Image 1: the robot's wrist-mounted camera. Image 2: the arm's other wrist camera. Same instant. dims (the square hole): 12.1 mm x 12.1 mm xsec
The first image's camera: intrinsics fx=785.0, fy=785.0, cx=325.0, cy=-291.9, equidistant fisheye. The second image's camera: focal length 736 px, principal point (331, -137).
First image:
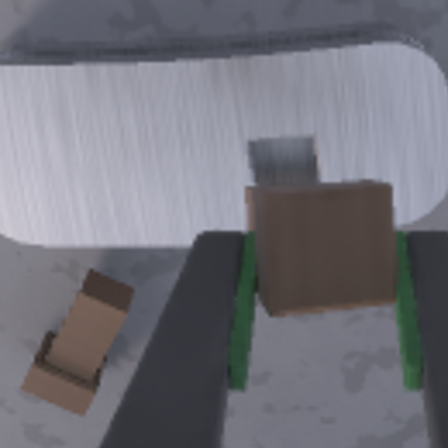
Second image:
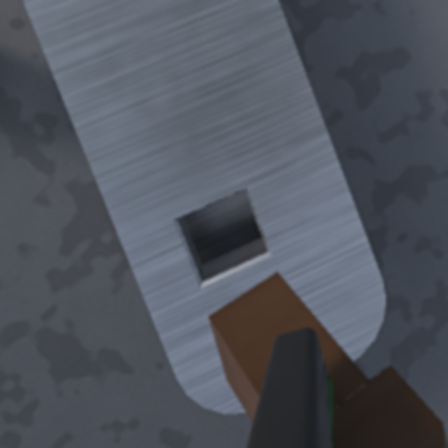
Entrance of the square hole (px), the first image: (285, 168)
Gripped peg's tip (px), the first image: (281, 217)
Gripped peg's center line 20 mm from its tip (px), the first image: (308, 235)
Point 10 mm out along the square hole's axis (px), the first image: (287, 190)
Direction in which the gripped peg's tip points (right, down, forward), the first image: [-0.22, 0.49, 0.84]
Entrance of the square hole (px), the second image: (223, 237)
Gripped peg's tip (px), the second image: (252, 325)
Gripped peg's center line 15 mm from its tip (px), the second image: (307, 402)
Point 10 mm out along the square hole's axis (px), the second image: (226, 271)
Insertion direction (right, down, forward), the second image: [-0.18, -0.03, 0.98]
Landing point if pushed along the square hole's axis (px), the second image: (240, 223)
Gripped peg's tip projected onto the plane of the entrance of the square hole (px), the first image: (277, 152)
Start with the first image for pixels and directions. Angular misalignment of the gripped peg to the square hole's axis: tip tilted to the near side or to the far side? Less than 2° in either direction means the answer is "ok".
Far side
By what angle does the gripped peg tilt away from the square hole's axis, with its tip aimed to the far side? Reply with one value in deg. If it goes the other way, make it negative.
19.5
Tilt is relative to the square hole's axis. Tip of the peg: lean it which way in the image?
Right
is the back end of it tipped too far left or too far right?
right
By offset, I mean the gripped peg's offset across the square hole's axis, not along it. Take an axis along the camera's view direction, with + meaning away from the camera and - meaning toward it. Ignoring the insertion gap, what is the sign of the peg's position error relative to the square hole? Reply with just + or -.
-
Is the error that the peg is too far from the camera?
No
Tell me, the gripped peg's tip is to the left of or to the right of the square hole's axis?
Left
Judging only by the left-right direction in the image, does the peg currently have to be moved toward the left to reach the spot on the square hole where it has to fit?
No
